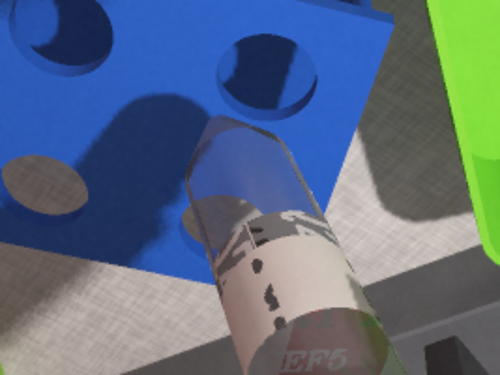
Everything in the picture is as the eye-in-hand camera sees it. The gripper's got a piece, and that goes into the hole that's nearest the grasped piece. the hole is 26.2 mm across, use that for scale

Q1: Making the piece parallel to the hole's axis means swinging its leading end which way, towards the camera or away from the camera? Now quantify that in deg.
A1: Towards, 5°
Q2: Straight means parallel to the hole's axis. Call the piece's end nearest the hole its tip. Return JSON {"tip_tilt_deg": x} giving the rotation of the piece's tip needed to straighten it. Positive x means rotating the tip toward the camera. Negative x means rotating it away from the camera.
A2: {"tip_tilt_deg": 5}
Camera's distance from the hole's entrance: 21.7 cm
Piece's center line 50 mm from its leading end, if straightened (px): (196, 272)
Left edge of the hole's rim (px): (216, 73)
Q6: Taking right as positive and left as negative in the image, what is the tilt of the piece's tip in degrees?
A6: -17°
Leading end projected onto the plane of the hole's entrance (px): (225, 80)
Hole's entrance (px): (266, 79)
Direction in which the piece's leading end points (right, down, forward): [-0.27, -0.51, 0.82]
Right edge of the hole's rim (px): (316, 85)
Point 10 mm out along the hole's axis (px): (264, 99)
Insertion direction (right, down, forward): [0.03, -0.57, 0.82]
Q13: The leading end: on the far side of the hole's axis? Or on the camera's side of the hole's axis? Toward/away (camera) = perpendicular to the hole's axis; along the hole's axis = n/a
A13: Far side
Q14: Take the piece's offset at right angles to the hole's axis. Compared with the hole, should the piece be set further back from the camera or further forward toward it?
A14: Further forward
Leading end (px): (219, 125)
